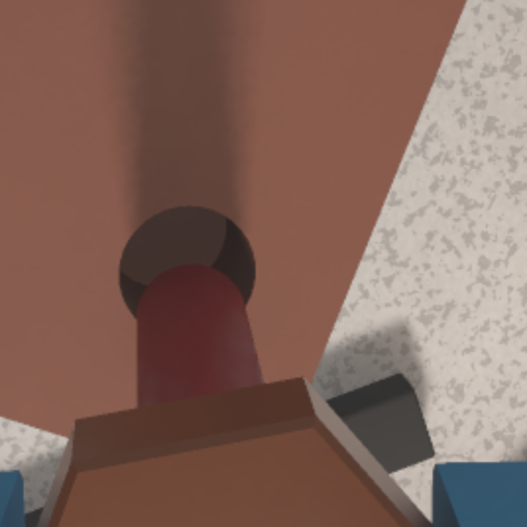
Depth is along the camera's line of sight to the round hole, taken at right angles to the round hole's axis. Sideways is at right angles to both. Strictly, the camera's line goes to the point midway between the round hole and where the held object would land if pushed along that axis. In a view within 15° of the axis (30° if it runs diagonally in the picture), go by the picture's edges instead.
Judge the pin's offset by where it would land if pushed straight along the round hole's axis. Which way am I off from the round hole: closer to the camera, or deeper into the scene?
Deeper into the scene.
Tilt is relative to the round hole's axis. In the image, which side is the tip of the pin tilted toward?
Right
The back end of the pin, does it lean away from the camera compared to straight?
No
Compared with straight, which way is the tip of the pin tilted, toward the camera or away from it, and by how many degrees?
Away from the camera, 3.1°
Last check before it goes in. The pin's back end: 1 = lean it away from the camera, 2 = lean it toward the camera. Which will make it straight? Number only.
1
